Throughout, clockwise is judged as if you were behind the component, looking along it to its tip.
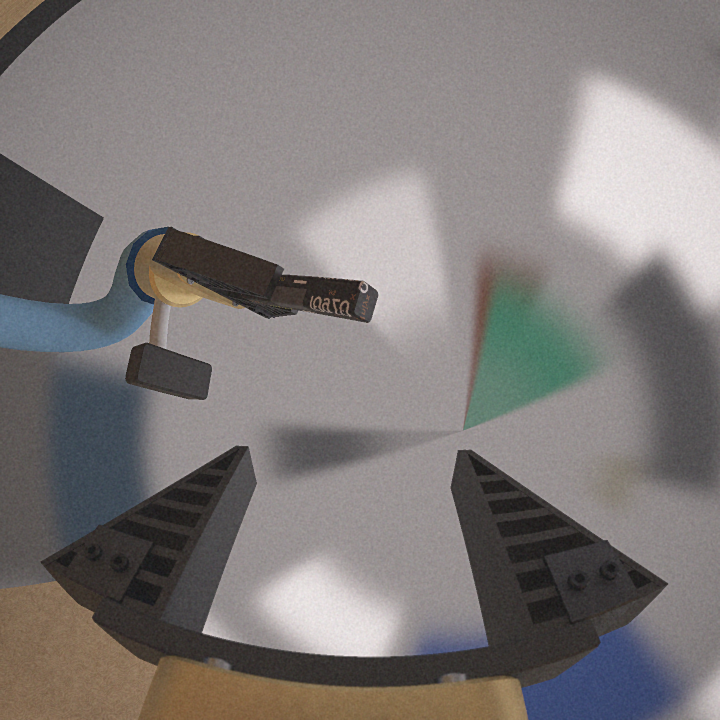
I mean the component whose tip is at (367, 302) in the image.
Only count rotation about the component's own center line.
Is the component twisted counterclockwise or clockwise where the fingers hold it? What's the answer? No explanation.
clockwise
